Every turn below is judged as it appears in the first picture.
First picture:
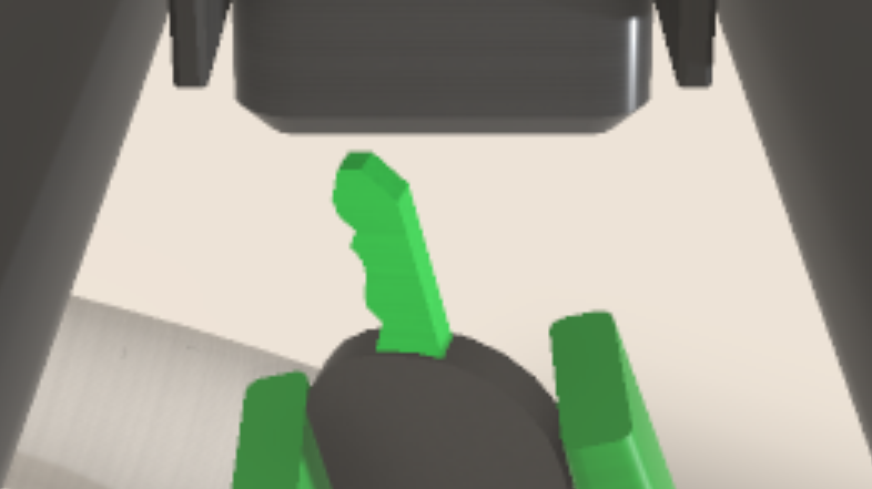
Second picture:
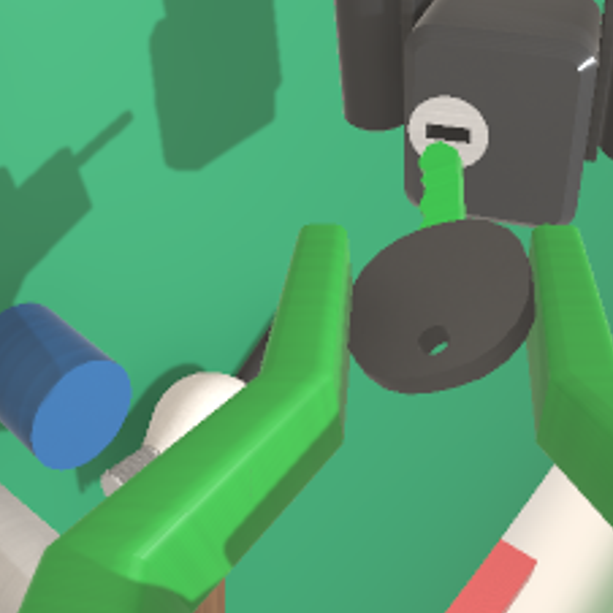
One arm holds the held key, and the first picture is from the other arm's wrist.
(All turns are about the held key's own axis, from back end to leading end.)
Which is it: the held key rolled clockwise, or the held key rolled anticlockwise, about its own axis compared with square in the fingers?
Clockwise

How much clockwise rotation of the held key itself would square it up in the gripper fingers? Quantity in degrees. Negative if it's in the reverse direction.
-22
